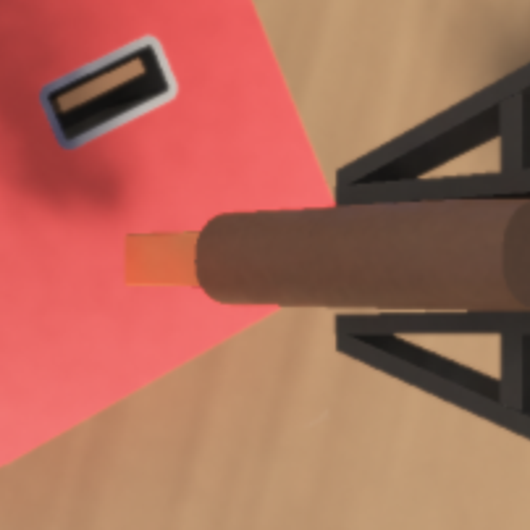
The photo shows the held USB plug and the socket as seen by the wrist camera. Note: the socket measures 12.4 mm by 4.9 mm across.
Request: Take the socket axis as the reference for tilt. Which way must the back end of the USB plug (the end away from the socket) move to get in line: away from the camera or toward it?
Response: Toward it
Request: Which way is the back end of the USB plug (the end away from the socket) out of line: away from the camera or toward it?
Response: Away from the camera
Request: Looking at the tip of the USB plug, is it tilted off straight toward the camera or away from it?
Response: Toward
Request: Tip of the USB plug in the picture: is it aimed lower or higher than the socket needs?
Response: higher
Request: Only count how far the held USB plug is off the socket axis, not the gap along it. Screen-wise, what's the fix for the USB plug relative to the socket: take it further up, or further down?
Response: Take it further up on the screen.
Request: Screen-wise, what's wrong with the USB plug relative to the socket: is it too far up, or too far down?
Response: It's too far down on the screen.
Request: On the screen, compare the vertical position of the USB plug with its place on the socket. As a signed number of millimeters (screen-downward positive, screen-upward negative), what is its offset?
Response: +16 mm
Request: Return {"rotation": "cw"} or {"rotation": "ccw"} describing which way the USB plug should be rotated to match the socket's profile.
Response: {"rotation": "ccw"}
